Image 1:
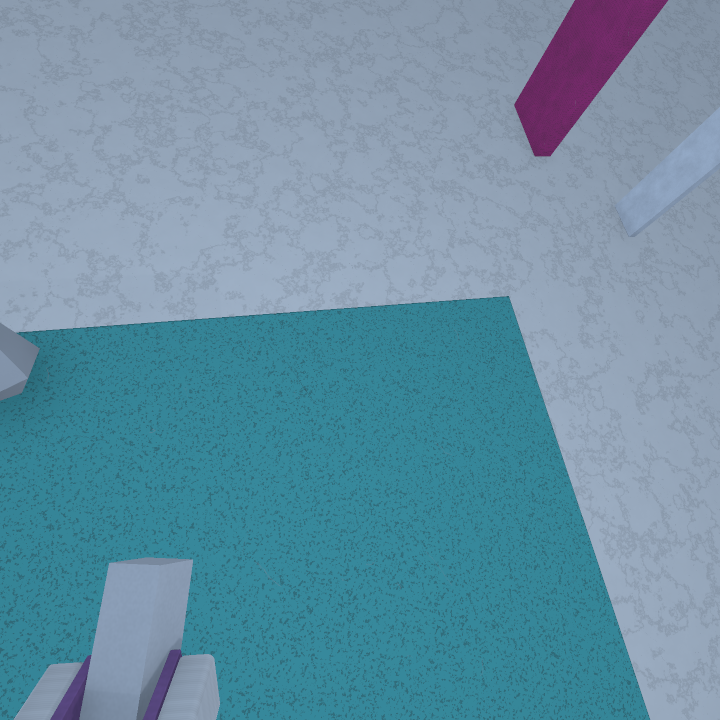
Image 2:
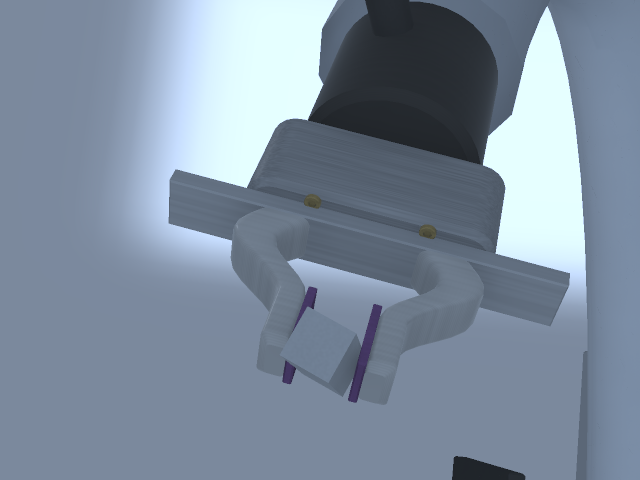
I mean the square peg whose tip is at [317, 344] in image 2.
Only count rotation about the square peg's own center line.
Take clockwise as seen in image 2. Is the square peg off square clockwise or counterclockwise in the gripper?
Clockwise

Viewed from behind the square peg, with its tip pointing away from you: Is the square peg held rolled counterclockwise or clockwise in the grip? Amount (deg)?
Counterclockwise, 14°

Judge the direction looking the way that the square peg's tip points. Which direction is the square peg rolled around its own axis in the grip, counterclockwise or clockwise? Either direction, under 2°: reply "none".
Counterclockwise

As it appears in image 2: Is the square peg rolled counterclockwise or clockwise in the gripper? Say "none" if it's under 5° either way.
Clockwise
